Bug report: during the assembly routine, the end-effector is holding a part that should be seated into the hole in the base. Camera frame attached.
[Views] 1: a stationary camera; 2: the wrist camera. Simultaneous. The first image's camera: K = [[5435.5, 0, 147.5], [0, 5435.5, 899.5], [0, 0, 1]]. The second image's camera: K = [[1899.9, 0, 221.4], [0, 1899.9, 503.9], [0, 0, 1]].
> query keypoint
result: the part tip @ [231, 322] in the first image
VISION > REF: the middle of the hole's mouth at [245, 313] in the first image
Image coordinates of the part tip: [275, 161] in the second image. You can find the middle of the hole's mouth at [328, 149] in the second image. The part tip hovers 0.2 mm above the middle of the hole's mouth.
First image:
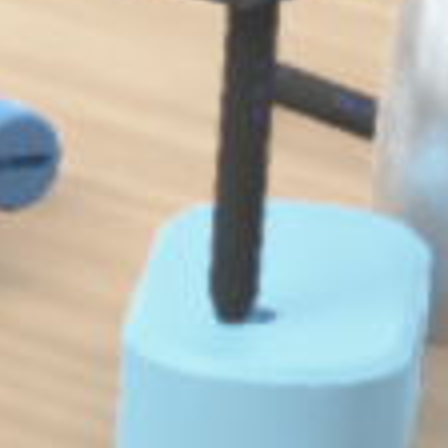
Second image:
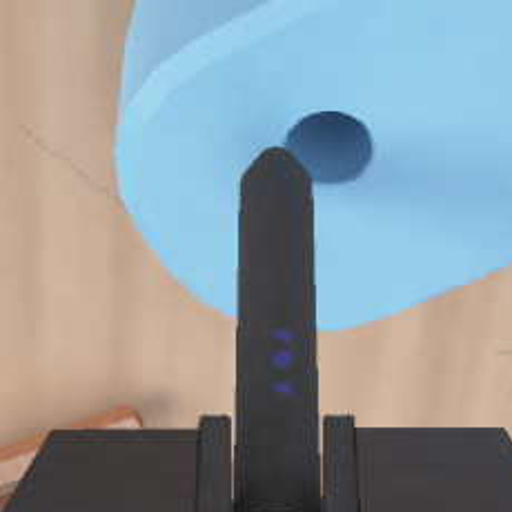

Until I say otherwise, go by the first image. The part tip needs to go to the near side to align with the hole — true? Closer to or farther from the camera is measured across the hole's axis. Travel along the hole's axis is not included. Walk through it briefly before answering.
The first image: tip at [231, 322], hole at [245, 313]
The second image: tip at [275, 161], hole at [328, 149]
Let g be the gap along the axis, d the offset away from the first image's camera, and s the offset to the right in the first image
s ≈ -1.3 mm
In the first image it looks -0.9 mm out along the axis: 0.95 g + 0.31 d = -0.9
In the second image it looks -3.6 mm across the axis (right is positive): 0.86 d + 0.51 s = -3.6
Solving: g = 0.2 mm, d = -3.4 mm
Answer: No
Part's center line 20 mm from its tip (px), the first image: [245, 119]
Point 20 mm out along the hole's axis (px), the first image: [259, 112]
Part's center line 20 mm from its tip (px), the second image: [276, 353]
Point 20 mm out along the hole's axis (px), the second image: [335, 341]
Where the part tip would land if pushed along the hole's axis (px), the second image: [275, 160]
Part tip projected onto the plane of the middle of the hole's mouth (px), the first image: [231, 324]

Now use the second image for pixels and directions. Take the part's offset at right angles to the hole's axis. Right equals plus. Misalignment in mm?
-3.6 mm

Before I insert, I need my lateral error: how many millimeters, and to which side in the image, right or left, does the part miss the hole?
3.6 mm, left
